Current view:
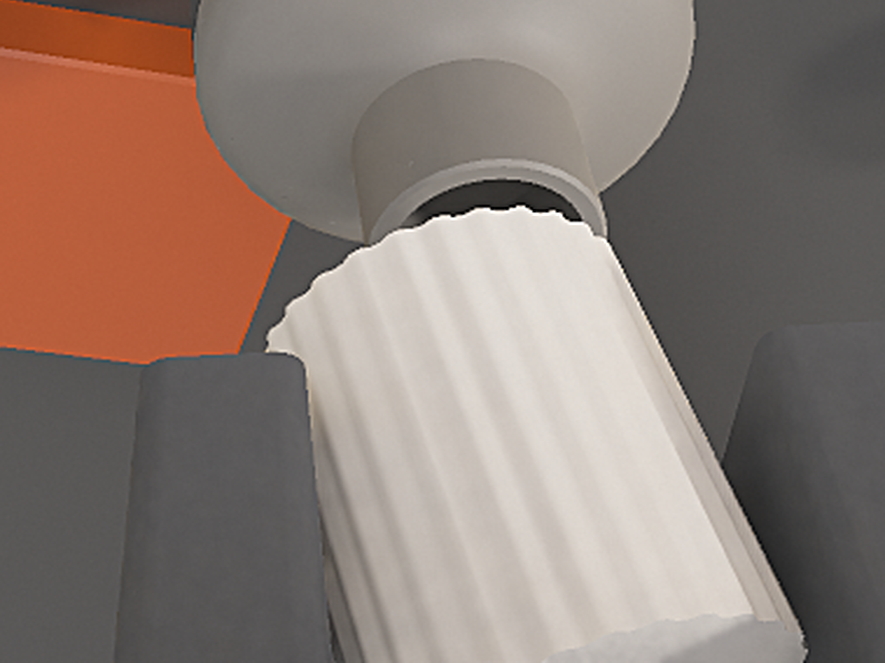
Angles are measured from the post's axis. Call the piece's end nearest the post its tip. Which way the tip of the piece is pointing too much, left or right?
It points too much to the left.

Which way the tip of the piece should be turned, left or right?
It should be turned to the right.

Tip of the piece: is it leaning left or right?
Left.

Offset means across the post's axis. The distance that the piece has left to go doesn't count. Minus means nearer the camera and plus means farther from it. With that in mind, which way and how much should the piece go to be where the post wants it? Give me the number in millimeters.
+6.4 mm

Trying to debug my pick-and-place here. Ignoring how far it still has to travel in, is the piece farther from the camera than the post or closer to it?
Closer

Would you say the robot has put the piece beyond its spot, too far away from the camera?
No

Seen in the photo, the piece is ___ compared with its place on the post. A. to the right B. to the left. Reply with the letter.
B

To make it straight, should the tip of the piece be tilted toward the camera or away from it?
The tip should be tilted 7° away from the camera.

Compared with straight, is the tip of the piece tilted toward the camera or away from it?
The tip is tilted 7° toward the camera.
